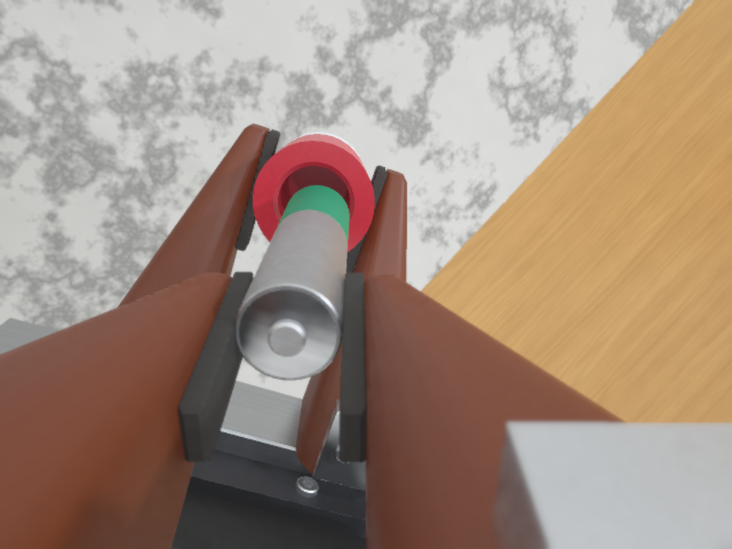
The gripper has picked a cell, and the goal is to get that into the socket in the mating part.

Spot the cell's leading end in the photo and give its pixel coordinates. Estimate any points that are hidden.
(317, 216)

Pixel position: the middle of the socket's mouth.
(314, 202)

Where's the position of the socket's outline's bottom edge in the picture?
(314, 238)

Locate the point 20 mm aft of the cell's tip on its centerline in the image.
(307, 255)

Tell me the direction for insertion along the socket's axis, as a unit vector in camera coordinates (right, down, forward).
[-0.05, -0.26, 0.96]

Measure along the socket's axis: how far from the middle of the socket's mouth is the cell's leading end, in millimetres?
Can't tell exactly from nearly end-on: about 0 to 8 mm. A look from the side would settle it.

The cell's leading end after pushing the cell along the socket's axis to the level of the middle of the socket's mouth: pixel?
(318, 213)

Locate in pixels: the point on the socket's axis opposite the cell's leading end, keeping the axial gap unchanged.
(313, 205)

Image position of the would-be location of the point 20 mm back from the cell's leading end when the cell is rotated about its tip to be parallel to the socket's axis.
(313, 242)

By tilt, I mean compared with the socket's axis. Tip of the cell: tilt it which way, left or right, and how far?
2° to the left

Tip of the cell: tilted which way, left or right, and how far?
2° to the right

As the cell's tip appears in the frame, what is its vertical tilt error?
Tip tilted up

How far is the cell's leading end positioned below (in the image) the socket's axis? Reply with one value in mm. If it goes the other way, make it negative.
1.8

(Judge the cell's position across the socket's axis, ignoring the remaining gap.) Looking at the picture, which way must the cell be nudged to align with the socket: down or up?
Up
